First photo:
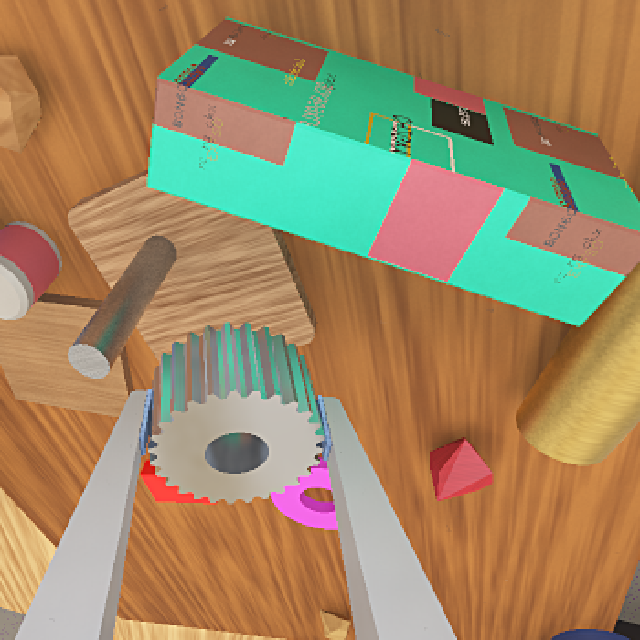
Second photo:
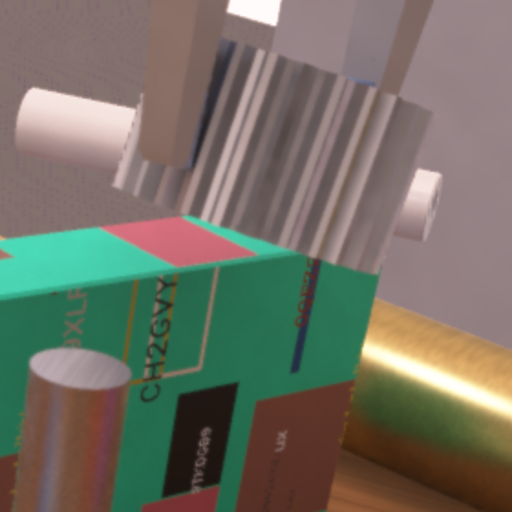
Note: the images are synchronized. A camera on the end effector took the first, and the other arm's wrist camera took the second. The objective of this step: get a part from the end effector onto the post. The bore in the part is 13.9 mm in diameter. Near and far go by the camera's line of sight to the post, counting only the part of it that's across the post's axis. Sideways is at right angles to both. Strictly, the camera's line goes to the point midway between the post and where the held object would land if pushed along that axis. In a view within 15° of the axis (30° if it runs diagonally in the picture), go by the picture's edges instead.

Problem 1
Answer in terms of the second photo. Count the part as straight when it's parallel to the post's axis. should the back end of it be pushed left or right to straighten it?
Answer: left
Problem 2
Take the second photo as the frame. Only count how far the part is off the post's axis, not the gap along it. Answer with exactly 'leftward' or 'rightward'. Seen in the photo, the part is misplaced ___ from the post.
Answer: rightward
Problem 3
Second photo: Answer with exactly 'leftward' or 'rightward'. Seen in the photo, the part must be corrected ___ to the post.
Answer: leftward
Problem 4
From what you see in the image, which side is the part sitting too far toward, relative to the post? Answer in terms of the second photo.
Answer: The right
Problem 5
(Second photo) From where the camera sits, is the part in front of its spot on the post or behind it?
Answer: behind
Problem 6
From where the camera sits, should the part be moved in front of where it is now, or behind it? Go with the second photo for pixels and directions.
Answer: in front
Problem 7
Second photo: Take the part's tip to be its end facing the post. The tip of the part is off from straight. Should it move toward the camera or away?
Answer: away
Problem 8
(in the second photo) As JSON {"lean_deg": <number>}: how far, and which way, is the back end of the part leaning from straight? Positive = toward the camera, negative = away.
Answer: {"lean_deg": -14}
